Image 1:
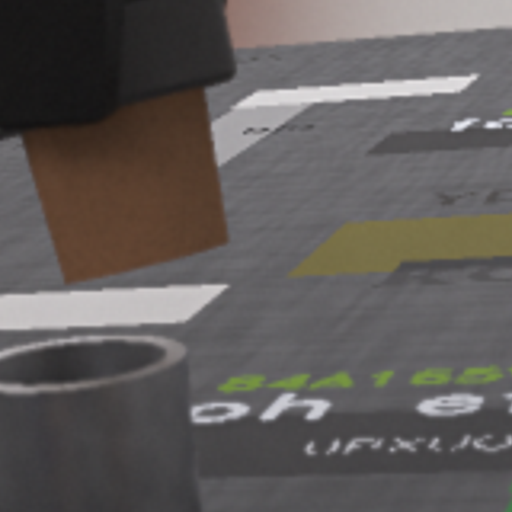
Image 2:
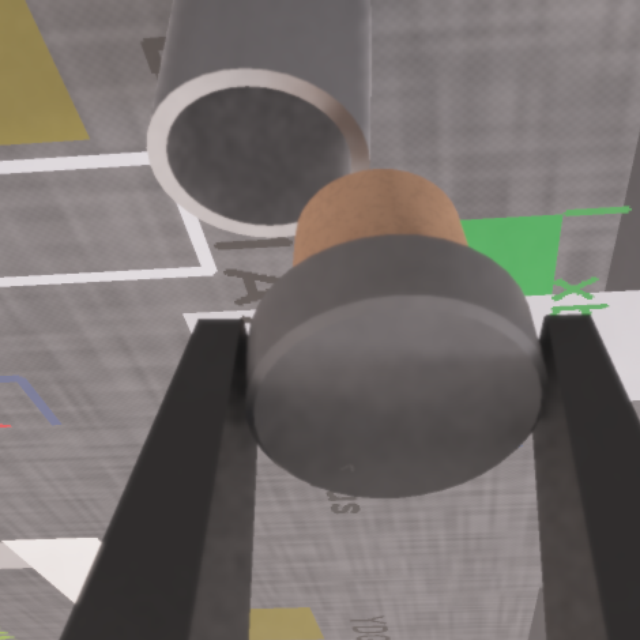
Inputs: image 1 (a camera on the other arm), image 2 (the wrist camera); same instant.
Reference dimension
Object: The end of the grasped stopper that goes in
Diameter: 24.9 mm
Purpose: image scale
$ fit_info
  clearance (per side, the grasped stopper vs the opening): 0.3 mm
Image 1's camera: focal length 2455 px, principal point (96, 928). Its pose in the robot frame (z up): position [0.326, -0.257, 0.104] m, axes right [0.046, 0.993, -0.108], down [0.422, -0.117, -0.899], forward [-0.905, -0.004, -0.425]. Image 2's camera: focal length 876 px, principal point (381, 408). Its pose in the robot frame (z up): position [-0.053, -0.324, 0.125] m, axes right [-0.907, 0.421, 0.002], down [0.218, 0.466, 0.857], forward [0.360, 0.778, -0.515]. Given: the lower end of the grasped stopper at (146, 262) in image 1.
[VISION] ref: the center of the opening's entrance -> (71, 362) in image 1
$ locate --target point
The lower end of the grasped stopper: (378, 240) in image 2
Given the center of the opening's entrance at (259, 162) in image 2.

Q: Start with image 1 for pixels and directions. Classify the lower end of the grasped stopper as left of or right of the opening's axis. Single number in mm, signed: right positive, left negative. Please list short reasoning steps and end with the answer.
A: Leading end at (146, 262), opening at (71, 362)
Gap along the axis ≈ 9.5 mm
Pushed straight in, it lands at (153, 332)
Its miss has a component of 84.5 px right
Scale that way ≈ 7.39 px/mm
Offset = 84.5 / 7.39 = 11.4 mm
Answer: 11.4
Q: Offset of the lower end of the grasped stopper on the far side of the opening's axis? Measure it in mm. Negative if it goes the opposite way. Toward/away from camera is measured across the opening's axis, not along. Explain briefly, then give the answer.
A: Image 1: leading end at (146, 262), opening at (71, 362)
Image 2: leading end at (378, 240), opening at (259, 162)
Let g be the gap along the axis, d the offset away from image 1's camera, and s the offset to the right in image 1
s ≈ 11.4 mm
In image 1 it looks 11.9 mm out along the axis: 0.98 g + 0.21 d = 11.9
In image 2 it looks 17.2 mm across the axis (right is positive): 0.83 d + 0.56 s = 17.2
Solving: g = 9.4 mm, d = 13.0 mm
Answer: 13.0
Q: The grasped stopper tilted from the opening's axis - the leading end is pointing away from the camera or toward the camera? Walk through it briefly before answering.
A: If it were straight, the grasped stopper would be seen about 80° from end-on
It's seen about 87° from end-on
Its rear end leans 87 - 80 = 7° away from the camera, so its leading end points toward the camera
Answer: Toward
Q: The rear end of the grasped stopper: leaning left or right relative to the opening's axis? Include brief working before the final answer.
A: Leading end at (146, 262)
10 mm back along its center line: (129, 188)
If it were straight, that would be at (139, 187)
The difference has a component of 9.6 px left
At about 7.44 px/mm, that's 9.6 / 7.44 = 1.3 mm
Its rear end leans asin(1.3 / 10) = 7° that way, so its leading end points right
Answer: Left
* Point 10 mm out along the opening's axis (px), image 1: (63, 286)
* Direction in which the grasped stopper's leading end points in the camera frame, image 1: [0.24, 0.93, 0.29]
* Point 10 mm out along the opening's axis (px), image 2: (254, 215)
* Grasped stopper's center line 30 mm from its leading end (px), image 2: (397, 402)
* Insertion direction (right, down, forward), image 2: [0.00, -0.86, 0.51]
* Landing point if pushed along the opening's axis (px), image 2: (378, 190)
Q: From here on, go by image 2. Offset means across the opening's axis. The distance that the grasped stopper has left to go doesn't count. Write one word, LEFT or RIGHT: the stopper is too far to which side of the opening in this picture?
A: RIGHT
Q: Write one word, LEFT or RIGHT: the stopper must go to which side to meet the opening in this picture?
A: LEFT
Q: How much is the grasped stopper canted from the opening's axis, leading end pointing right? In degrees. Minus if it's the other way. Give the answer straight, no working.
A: -3
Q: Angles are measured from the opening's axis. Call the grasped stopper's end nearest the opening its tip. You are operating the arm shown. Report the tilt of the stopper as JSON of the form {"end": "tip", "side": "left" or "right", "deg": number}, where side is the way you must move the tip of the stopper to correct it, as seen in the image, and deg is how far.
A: {"end": "tip", "side": "right", "deg": 3}
